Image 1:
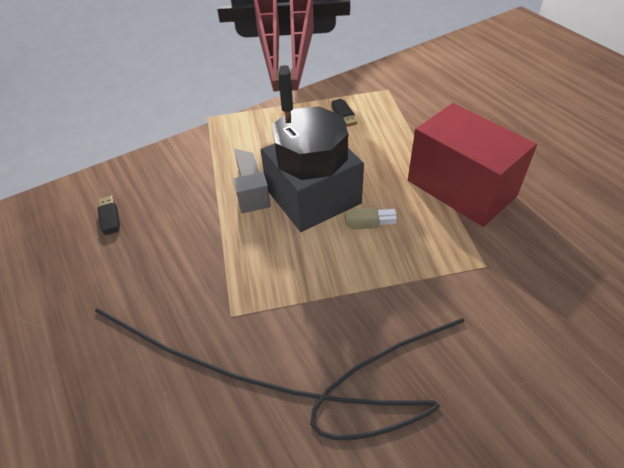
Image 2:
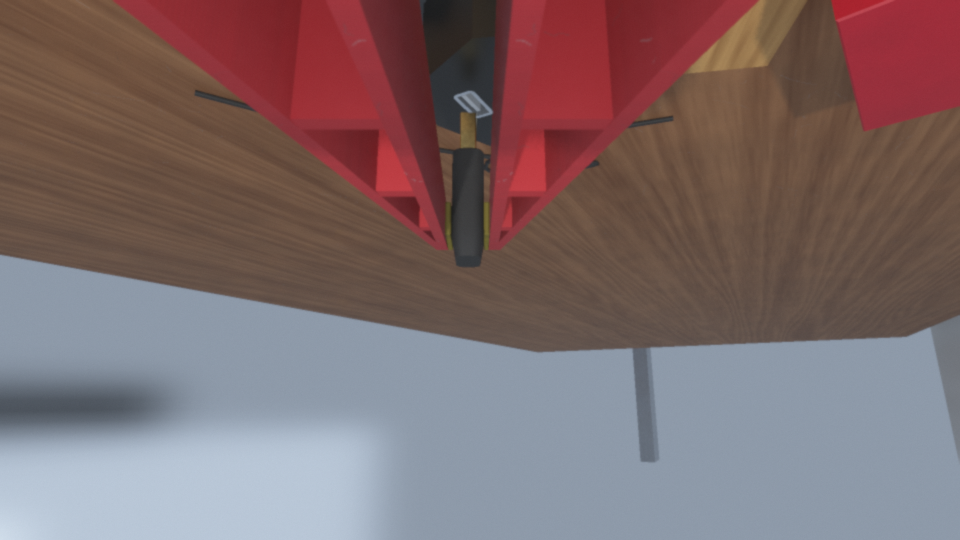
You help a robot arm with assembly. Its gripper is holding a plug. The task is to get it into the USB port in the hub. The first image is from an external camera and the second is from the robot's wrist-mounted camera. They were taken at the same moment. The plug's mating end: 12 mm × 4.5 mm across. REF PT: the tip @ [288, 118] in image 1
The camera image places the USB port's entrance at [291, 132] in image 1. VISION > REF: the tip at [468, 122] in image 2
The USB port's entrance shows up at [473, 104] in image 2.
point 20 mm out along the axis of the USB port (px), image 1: [289, 110]
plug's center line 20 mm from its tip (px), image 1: [286, 96]
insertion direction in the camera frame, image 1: [0.04, 0.65, 0.76]
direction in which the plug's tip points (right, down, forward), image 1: [0.04, 0.65, 0.76]
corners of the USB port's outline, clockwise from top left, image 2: [456, 97], [470, 92], [489, 112], [476, 116]
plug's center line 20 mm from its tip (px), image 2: [468, 185]
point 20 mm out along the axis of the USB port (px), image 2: [473, 164]
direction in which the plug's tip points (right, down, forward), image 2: [0.00, -0.97, 0.24]
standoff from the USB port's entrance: 9.0 mm
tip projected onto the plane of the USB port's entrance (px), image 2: [468, 95]
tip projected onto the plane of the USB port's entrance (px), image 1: [289, 128]
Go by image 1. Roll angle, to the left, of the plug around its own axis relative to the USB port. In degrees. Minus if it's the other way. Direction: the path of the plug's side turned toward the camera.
29
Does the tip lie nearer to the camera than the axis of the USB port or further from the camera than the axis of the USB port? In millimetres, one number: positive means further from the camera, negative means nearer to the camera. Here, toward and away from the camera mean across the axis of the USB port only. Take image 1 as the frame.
5.1
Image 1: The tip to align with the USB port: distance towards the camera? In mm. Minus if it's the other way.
5.1
